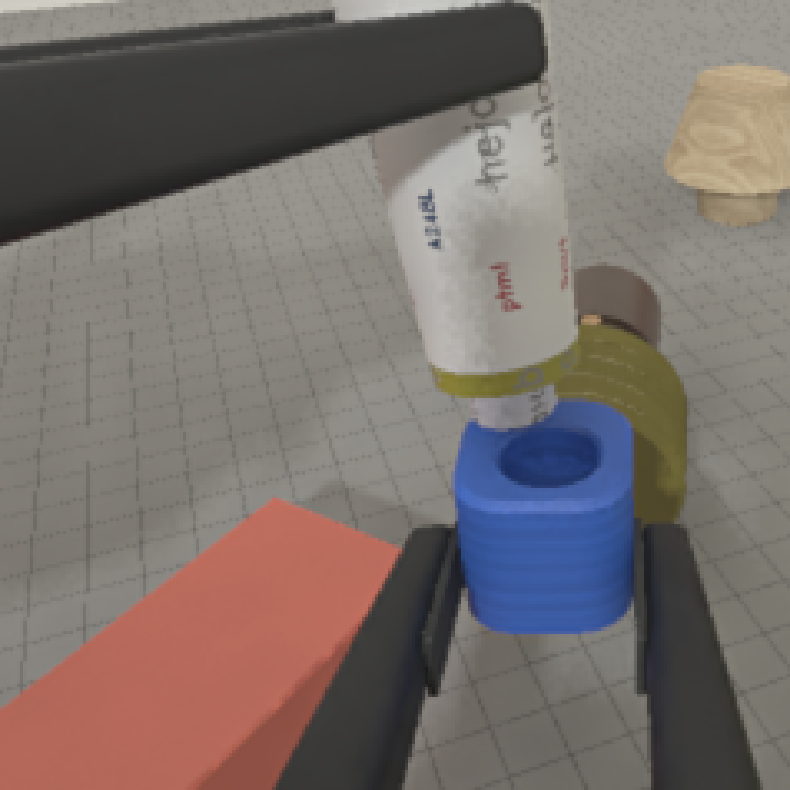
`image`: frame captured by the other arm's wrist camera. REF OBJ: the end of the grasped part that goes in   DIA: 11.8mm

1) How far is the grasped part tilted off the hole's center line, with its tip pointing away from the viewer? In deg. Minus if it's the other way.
-8

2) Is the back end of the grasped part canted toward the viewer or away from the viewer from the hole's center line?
Away

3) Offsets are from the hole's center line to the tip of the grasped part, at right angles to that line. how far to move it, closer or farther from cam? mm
closer, 9.2 mm

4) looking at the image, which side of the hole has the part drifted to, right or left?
left

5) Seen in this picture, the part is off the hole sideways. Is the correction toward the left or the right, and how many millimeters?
Toward the right, 4.3 mm

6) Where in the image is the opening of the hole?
(549, 453)

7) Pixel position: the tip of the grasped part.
(514, 410)

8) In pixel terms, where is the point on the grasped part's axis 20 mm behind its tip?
(490, 274)

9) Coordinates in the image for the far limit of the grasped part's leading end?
(514, 393)

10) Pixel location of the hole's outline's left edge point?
(498, 457)

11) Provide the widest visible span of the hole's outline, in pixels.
102

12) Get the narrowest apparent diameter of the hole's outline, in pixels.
60

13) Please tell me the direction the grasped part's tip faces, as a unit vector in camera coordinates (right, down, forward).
[0.12, 0.91, 0.41]

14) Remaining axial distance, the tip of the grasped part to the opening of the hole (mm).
1.1 mm

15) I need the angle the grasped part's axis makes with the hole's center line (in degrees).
10
